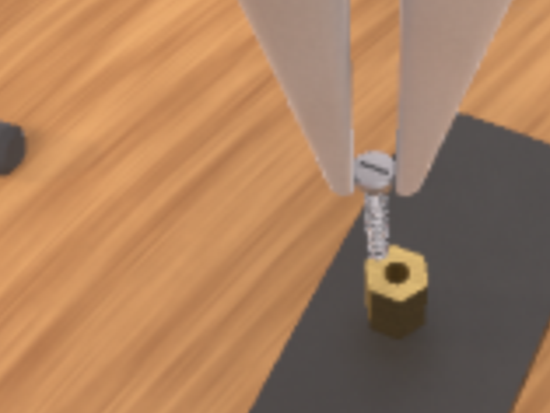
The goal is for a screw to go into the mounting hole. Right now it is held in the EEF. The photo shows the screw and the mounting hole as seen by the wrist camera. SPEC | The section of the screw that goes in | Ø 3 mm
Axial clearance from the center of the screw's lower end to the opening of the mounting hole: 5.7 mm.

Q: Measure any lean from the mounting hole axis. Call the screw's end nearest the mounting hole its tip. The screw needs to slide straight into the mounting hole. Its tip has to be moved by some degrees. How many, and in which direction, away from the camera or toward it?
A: 5 degrees, toward the camera.

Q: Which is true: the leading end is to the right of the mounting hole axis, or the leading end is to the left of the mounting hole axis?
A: left

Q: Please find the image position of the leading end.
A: (378, 252)

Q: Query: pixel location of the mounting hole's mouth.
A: (396, 272)

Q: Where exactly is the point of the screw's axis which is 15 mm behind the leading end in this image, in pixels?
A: (375, 197)

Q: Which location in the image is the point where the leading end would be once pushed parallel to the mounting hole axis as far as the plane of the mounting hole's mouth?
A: (378, 272)

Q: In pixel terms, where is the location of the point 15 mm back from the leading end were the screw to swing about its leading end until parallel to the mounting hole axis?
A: (378, 189)
